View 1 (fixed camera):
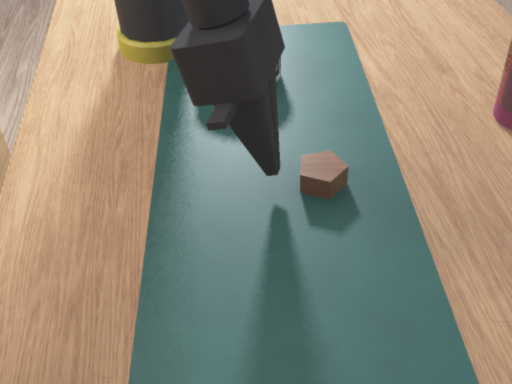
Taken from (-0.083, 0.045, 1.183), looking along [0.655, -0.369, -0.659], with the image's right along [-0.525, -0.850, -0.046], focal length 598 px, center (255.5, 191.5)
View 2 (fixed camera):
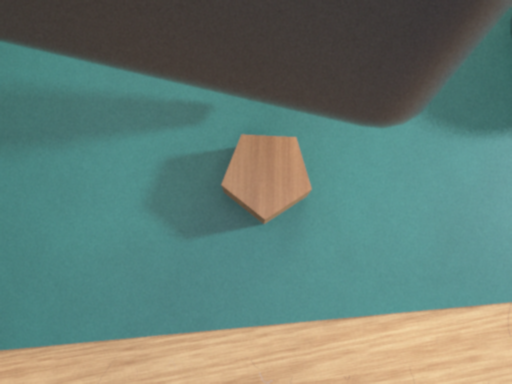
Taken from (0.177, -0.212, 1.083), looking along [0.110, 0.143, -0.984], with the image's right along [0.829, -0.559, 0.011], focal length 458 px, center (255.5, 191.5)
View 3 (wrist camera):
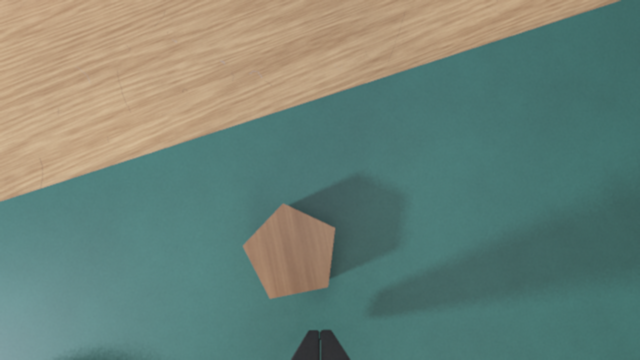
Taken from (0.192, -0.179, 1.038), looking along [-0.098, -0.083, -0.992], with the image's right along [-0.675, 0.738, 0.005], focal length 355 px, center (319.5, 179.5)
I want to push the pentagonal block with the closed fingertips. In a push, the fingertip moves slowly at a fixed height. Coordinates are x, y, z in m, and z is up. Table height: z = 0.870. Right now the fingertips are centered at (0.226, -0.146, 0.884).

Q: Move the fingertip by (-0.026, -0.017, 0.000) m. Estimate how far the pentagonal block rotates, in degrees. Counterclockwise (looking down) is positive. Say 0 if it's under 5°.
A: 29

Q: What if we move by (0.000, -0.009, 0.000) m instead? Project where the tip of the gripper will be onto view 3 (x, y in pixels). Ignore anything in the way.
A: (304, 324)
